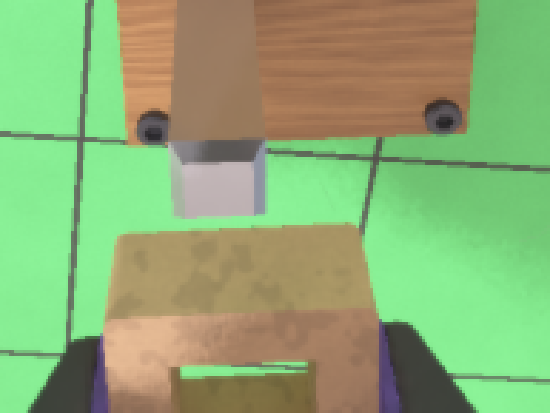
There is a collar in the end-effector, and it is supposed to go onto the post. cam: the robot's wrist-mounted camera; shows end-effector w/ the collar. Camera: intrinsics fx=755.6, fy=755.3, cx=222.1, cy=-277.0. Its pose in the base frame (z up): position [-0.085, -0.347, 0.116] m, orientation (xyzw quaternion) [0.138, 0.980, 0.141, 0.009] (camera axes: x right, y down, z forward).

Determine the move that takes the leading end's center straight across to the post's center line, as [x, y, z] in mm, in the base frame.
[2.6, 1.6, 0.0]

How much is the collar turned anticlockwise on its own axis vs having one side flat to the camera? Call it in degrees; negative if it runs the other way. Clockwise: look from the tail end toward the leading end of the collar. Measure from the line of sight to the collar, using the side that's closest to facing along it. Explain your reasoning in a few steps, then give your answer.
Across its leading end, its midline runs from (122, 329) to (359, 318)
Square to the camera, that would run from (122, 329) to (359, 318)
So it's rolled about 0°
Final answer: 0

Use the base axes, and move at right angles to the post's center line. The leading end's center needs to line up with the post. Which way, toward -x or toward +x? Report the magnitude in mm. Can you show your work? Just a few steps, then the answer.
Move to the right ≈ -2.1 mm, along [-0.97, 0.25, 0.00]
Move away from the viewer ≈ 2.2 mm, along [0.25, 0.97, 0.00]
x: -2.1 × -0.97 + 2.2 × 0.25 = 2.6 mm
Final answer: +x, 2.6 mm

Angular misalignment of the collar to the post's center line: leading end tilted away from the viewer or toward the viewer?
away

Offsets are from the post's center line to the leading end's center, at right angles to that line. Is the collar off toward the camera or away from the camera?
toward the camera

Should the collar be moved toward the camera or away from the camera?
away from the camera

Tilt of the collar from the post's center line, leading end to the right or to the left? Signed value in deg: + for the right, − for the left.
0

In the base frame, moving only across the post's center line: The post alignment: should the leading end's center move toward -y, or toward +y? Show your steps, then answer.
Move to the right ≈ -2.1 mm, along [-0.97, 0.25, 0.00]
Move away from the viewer ≈ 2.2 mm, along [0.25, 0.97, 0.00]
y: -2.1 × 0.25 + 2.2 × 0.97 = 1.6 mm
Final answer: +y

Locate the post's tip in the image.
(218, 190)

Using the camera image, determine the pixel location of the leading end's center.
(241, 324)

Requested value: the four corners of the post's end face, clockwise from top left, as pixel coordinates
(182, 164), (252, 161), (253, 216), (185, 219)

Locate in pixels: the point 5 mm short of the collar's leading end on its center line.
(243, 375)

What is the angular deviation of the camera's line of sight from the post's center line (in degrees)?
48 degrees

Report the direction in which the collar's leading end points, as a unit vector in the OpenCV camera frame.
[-0.01, -0.21, 0.98]

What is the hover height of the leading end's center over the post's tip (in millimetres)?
17.8 mm

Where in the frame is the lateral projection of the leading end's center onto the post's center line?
(221, 340)

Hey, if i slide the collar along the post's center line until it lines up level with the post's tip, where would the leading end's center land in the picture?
(235, 176)

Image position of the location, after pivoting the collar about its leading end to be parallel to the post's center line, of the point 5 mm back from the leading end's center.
(243, 378)
